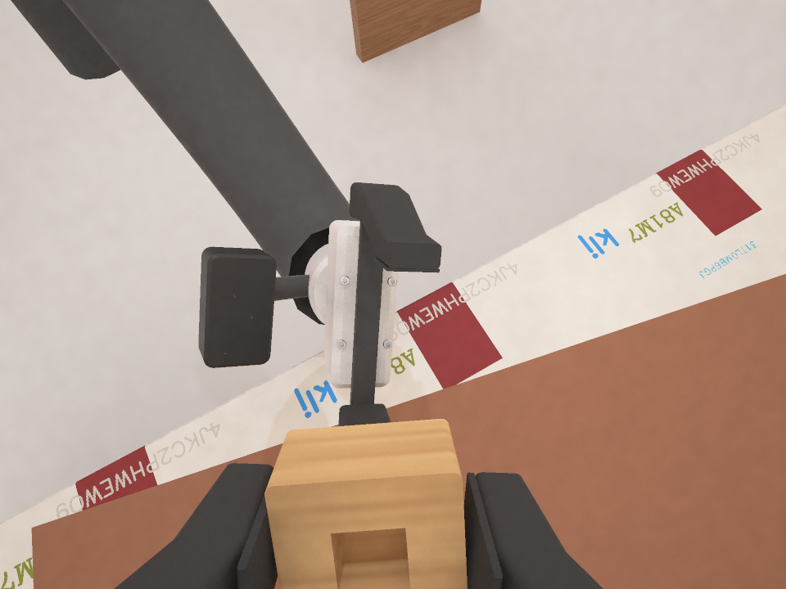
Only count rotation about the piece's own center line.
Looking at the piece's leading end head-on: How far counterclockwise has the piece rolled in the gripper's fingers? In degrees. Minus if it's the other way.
-7
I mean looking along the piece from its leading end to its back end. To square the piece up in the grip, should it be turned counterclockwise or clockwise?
counterclockwise
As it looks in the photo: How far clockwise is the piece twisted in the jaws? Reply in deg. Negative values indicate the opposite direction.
-7
